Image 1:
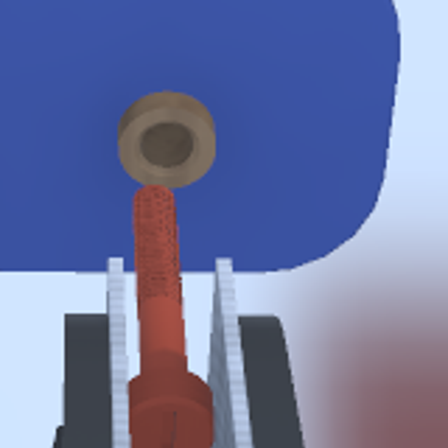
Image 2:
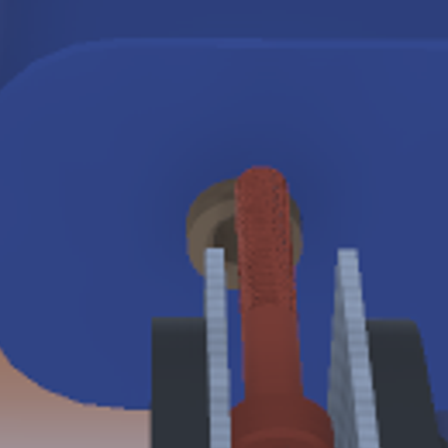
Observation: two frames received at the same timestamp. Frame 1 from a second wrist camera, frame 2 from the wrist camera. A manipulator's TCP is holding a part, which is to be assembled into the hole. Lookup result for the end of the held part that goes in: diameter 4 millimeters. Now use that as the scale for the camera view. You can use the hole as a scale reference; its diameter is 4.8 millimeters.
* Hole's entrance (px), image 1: (167, 149)
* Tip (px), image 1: (153, 200)
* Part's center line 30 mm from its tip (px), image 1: (167, 425)
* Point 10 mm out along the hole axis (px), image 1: (172, 214)
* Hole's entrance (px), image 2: (244, 245)
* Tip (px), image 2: (261, 186)
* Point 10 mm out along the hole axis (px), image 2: (248, 328)
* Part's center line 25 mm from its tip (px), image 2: (274, 410)
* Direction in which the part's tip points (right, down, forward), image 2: [0.00, -0.57, 0.82]
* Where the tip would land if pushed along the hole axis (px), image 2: (261, 185)
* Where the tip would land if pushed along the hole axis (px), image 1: (153, 199)

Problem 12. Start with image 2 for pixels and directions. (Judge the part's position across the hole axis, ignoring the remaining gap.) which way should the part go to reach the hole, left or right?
left

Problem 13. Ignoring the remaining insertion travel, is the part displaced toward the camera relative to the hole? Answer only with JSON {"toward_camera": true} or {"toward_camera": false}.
{"toward_camera": true}

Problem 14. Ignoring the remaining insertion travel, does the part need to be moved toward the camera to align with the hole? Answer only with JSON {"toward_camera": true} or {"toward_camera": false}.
{"toward_camera": false}

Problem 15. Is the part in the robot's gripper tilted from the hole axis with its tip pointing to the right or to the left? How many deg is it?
0.0°

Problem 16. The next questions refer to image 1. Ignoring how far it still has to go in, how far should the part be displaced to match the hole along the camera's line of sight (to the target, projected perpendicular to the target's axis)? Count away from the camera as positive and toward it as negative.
-5.5 mm

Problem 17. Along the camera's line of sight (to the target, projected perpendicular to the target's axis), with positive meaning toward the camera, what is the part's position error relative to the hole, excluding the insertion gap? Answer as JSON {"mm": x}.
{"mm": -5.5}
